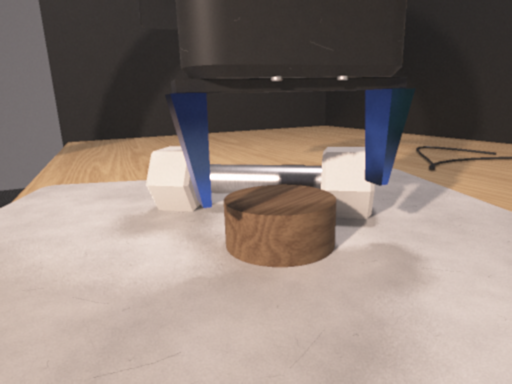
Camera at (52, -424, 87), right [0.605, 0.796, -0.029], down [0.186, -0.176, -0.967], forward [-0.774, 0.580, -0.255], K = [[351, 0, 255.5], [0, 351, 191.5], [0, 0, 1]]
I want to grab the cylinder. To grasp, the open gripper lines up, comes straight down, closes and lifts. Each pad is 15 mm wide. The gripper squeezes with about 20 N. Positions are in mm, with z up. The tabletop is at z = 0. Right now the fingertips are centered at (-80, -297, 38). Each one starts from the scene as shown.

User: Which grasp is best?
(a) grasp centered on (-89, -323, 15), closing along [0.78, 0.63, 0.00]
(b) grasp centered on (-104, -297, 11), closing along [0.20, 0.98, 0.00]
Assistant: (b)

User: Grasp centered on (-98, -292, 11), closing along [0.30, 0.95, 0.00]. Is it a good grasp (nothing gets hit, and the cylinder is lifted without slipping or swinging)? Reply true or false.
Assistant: true

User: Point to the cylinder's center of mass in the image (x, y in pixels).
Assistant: (279, 220)

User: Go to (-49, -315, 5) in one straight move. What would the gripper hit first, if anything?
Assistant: Nothing

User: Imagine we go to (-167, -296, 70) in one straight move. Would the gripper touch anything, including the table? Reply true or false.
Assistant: false

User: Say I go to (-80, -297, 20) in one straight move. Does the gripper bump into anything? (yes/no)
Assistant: no
